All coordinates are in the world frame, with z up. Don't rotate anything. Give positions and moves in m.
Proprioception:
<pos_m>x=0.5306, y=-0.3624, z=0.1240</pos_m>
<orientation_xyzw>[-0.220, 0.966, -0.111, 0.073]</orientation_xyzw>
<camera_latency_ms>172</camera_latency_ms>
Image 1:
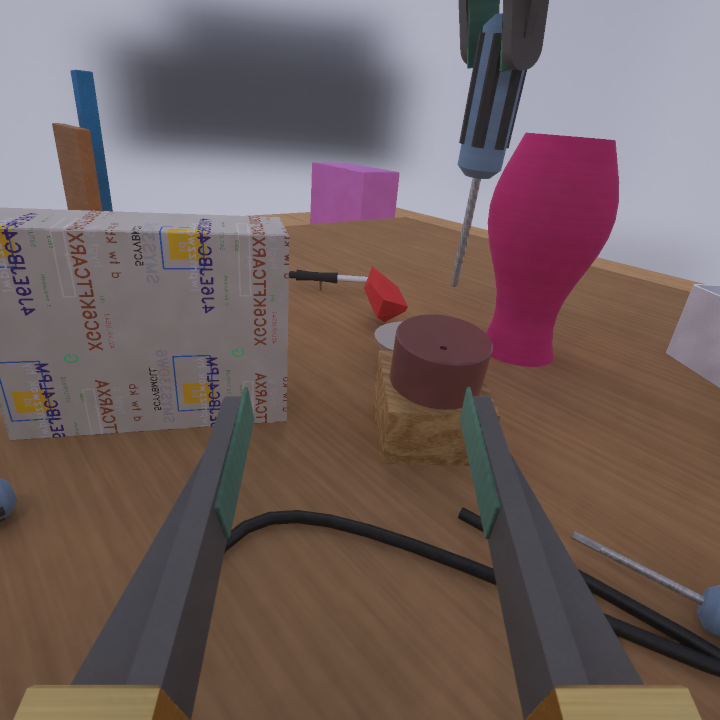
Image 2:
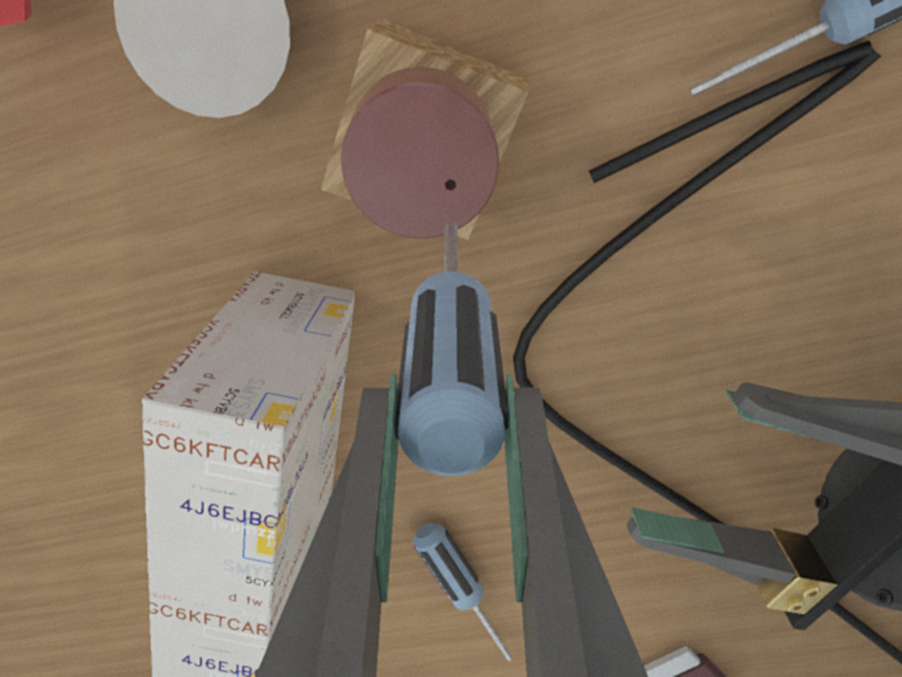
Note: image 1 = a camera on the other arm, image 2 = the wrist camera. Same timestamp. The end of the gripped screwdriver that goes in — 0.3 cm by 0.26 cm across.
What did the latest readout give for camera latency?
172 ms
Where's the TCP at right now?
x=0.5306, y=-0.3624, z=0.1240
